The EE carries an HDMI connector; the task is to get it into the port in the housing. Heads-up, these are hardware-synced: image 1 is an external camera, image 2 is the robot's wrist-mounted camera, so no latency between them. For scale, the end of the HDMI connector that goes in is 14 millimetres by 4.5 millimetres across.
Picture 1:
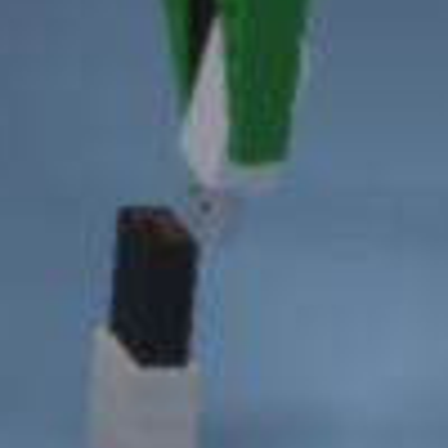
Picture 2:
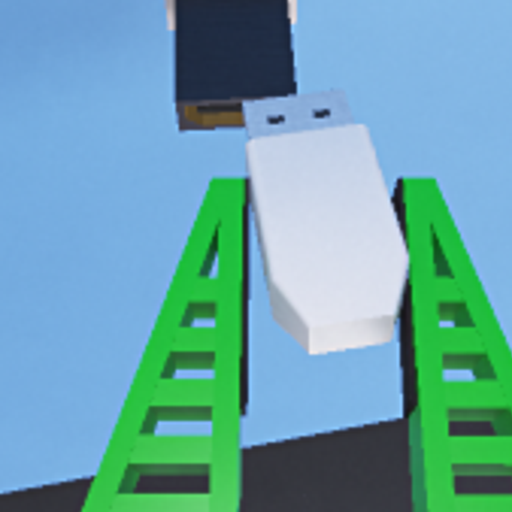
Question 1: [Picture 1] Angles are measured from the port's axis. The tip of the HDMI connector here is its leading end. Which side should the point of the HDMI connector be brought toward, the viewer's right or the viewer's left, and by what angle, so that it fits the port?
The viewer's right, 11°
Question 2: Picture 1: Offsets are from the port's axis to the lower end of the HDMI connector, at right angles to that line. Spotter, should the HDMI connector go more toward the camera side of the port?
No
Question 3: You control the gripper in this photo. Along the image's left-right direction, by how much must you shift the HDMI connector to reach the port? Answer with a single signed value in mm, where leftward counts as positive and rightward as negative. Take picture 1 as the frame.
+7.0 mm
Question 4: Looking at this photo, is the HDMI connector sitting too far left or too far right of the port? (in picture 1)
It's sitting too far right.
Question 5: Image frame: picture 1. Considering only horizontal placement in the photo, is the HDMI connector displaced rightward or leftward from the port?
It's displaced rightward.
